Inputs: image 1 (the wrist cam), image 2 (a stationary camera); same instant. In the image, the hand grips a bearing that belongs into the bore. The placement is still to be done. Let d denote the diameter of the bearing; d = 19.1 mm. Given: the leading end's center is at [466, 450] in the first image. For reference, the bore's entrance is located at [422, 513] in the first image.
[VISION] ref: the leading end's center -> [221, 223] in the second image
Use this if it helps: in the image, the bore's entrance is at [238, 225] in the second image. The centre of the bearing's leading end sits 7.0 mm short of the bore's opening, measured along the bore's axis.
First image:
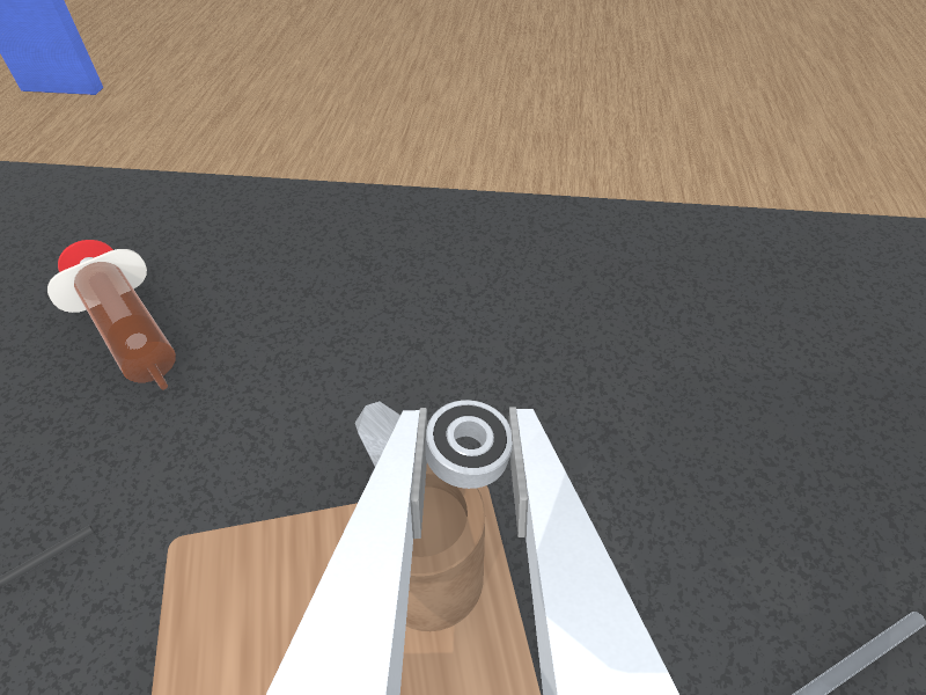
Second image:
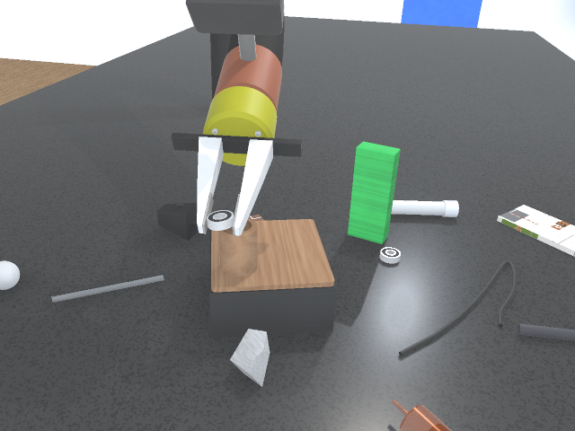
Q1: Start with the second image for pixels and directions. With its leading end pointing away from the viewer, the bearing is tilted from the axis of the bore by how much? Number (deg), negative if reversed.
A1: -2
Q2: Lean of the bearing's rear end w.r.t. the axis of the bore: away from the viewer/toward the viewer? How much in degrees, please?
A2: away, 2°
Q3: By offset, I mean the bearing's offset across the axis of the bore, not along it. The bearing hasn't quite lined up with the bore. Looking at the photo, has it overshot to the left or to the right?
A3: It has overshot to the left.
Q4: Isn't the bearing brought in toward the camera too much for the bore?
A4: Yes
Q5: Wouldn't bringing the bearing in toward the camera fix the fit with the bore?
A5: No
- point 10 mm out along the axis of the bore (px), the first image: [419, 491]
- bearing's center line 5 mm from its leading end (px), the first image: [469, 438]
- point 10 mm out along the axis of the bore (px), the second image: [237, 213]
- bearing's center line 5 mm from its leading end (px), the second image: [220, 217]
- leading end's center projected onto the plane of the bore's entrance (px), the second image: [221, 232]
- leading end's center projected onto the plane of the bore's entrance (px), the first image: [467, 466]
